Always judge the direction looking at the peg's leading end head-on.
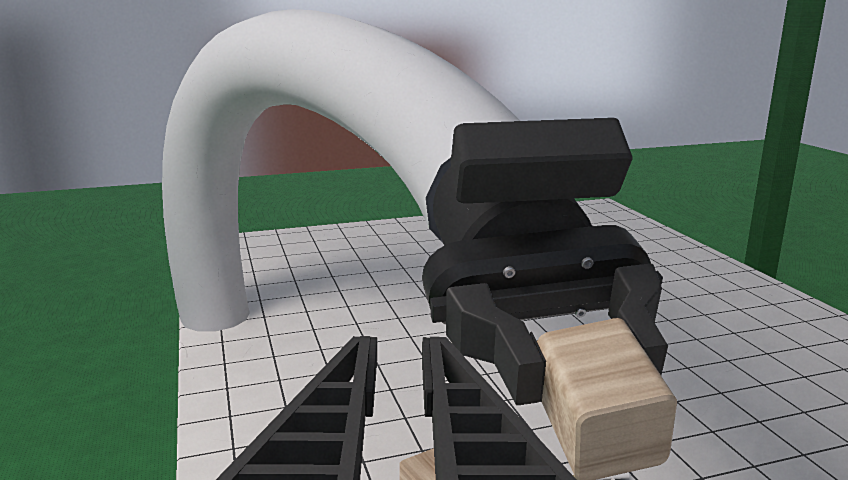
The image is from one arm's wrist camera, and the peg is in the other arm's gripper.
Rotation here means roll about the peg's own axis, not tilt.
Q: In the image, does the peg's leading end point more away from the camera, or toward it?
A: Toward
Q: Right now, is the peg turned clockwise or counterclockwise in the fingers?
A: Counterclockwise
